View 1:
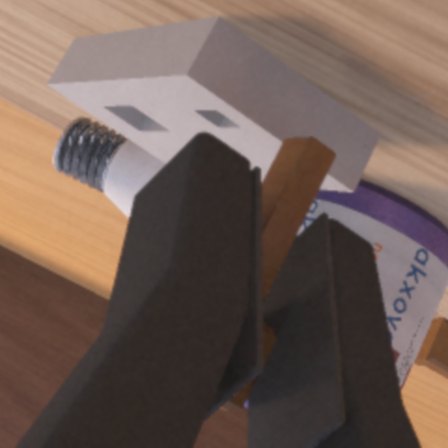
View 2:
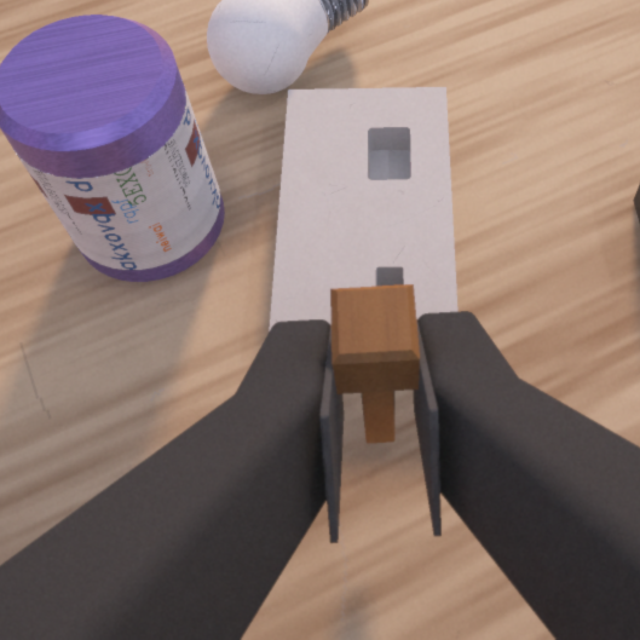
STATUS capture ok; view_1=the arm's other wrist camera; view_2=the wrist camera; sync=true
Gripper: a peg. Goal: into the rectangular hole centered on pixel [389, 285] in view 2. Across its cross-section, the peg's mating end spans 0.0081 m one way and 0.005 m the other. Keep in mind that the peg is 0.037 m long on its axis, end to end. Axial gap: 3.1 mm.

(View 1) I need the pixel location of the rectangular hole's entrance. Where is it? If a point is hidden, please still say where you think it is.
(217, 119)
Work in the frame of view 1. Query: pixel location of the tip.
(311, 144)
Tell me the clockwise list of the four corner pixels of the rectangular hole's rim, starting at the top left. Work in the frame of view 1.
(193, 110), (217, 110), (242, 127), (218, 127)
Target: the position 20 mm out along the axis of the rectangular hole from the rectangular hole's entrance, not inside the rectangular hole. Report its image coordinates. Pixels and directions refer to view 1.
(158, 228)
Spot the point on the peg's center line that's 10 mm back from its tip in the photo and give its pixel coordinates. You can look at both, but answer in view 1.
(279, 206)
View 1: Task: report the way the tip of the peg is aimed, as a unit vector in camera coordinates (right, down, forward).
[0.46, -0.80, 0.39]
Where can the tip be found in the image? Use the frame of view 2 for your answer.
(379, 421)
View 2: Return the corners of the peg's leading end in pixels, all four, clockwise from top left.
(366, 402), (390, 401), (392, 440), (368, 442)
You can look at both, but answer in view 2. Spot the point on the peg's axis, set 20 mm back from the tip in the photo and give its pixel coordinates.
(376, 373)
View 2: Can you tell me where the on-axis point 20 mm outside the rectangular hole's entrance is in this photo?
(386, 224)
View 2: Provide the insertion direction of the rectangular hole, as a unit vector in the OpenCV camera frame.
[0.01, 0.49, 0.87]
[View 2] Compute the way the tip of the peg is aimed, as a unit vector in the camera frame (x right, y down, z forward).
[0.00, 0.48, 0.88]
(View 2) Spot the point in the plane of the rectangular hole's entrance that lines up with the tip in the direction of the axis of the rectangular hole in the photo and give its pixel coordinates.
(380, 427)
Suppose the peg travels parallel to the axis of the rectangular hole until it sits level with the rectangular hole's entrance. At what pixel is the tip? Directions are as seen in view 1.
(320, 126)
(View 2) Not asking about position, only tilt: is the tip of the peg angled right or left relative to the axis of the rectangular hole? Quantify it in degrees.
1 degree left
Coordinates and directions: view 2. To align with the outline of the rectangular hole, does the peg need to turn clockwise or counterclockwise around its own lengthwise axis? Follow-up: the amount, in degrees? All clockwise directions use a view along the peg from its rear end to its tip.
3 degrees clockwise
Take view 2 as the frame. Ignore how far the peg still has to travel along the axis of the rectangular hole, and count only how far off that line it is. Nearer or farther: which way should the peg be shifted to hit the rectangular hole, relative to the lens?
Farther
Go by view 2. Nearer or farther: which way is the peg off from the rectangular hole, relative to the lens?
Nearer
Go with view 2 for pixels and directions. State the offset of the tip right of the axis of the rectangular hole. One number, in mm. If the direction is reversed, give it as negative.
-3.6
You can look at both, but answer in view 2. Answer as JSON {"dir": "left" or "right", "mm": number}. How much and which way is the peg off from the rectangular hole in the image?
{"dir": "left", "mm": 3.6}
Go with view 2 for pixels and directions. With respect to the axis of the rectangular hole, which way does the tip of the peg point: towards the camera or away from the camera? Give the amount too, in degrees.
1 degree away
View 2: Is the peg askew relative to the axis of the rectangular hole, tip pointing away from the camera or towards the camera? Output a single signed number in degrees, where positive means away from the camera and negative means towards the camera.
1
